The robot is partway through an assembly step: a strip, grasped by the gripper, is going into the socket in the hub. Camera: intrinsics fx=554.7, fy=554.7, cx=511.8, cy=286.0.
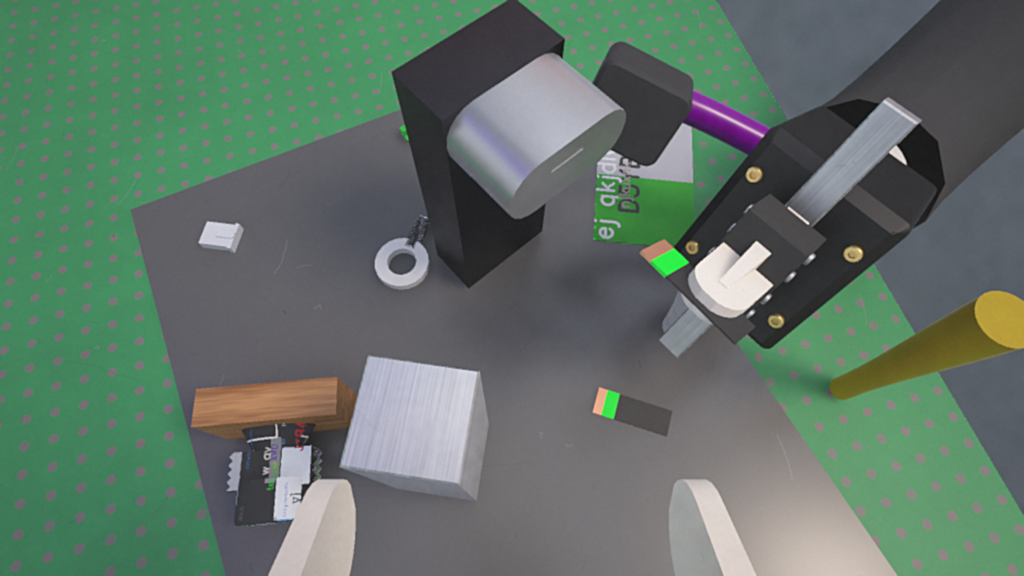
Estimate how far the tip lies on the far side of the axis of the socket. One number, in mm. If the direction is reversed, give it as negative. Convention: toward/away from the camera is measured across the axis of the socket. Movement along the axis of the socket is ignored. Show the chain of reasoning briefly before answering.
Tip at (652,246), socket at (567,158)
Gap along the axis ≈ 38.5 mm
Pushed straight in, it lands at (561,163)
Its miss has a component of 1.6 px nearer to the camera
Scale that way ≈ 1.22 px/mm
Offset = 1.6 / 1.22 = 1.3 mm
=> -1.3
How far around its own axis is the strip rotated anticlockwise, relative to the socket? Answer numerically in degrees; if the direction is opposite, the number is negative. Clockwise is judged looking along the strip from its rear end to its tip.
-27
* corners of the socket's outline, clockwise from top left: (552,168), (583,145), (582,148), (552,171)
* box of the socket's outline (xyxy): [552, 145, 583, 171]
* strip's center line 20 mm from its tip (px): (703,294)
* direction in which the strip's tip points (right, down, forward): [-0.62, -0.71, 0.33]
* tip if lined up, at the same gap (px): (658,240)
